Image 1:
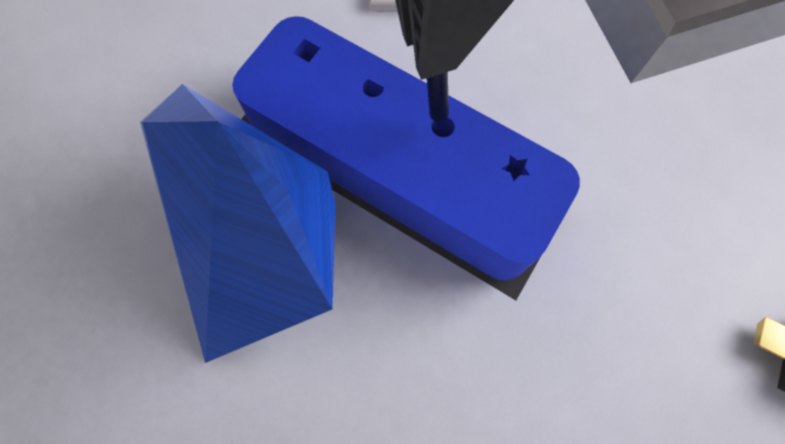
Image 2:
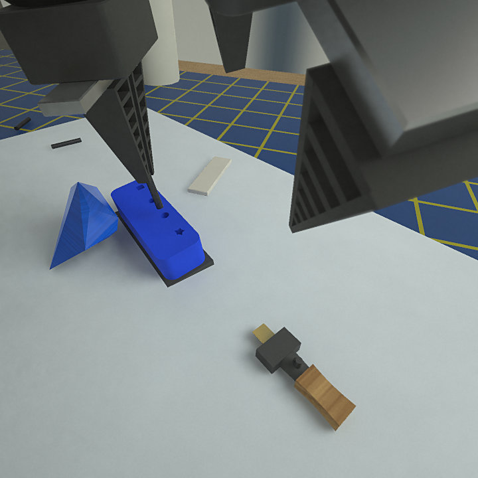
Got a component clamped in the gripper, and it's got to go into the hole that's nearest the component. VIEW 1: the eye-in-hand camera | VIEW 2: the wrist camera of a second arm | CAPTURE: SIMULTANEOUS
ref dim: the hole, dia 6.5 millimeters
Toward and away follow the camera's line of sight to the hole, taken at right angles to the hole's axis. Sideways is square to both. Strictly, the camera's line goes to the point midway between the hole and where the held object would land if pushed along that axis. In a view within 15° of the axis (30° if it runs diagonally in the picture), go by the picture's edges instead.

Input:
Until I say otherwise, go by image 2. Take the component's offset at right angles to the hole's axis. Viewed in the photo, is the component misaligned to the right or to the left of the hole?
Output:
Left

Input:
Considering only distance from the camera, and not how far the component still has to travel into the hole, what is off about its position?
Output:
It is too far from the camera

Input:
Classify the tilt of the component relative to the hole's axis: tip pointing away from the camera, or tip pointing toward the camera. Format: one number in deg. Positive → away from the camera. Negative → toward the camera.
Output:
-8

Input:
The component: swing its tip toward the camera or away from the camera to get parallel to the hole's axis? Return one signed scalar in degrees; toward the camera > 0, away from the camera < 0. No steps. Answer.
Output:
-8

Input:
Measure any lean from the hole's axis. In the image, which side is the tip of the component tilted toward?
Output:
Right
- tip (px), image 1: (439, 113)
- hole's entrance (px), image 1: (443, 126)
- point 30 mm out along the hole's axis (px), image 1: (456, 62)
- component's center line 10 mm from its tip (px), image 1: (437, 90)
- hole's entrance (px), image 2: (164, 215)
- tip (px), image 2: (160, 207)
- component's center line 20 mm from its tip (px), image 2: (150, 183)
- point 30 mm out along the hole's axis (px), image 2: (152, 182)
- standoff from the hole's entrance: 7.4 mm
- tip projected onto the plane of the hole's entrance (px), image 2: (162, 214)
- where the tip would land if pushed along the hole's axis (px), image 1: (436, 127)

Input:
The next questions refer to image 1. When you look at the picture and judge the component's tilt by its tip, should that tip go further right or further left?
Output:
The tip should go further left.

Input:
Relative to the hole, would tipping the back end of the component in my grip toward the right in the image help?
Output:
Yes
